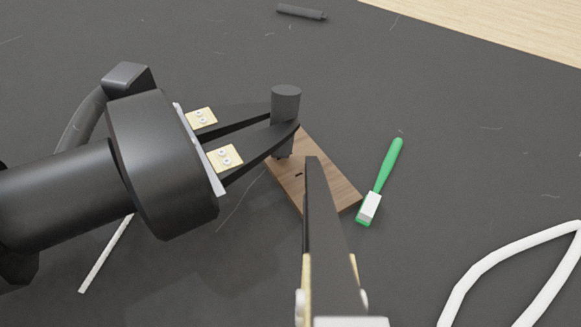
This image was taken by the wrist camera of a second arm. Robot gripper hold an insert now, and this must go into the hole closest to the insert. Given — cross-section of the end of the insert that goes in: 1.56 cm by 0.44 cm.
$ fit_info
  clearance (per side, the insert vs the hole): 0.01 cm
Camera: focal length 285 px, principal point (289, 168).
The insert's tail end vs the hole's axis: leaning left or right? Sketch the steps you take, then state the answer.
Bottom at (279, 156)
50 mm back along its center line: (284, 114)
If it were straight, that would be at (281, 111)
The difference has a component of 3.0 px right
At about 1.42 px/mm, that's 3.0 / 1.42 = 2.1 mm
Its tail end leans asin(2.1 / 50) = 2° that way, so its bottom points left
So: right
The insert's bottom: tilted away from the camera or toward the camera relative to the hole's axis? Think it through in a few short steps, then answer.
Bottom at (279, 156)
50 mm back along its center line: (284, 114)
If it were straight, that would be at (281, 111)
The difference has a component of 3.0 px toward the camera
At about 0.96 px/mm, that's 3.0 / 0.96 = 3.1 mm
Its tail end leans asin(3.1 / 50) = 4° that way, so its bottom points away from the camera
So: away
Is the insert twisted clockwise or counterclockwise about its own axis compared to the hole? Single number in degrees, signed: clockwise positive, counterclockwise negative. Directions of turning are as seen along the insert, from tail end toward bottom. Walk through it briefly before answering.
Across its bottom, its midline runs from (271, 155) to (287, 156)
Matched to the hole, that would run from (272, 159) to (286, 153)
So it's rolled about 31° clockwise
So: 31
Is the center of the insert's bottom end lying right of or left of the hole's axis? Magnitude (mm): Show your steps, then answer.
Bottom at (279, 156), hole at (283, 155)
Gap along the axis ≈ 0.5 mm
Pushed straight in, it lands at (279, 156)
Its miss has a component of 3.9 px left
Scale that way ≈ 1.17 px/mm
Offset = 3.9 / 1.17 = 3.3 mm
So: 3.3 mm left
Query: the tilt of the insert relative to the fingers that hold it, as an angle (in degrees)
90
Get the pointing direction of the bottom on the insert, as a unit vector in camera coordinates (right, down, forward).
[-0.09, 0.55, 0.83]
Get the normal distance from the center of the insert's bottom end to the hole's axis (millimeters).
3.8
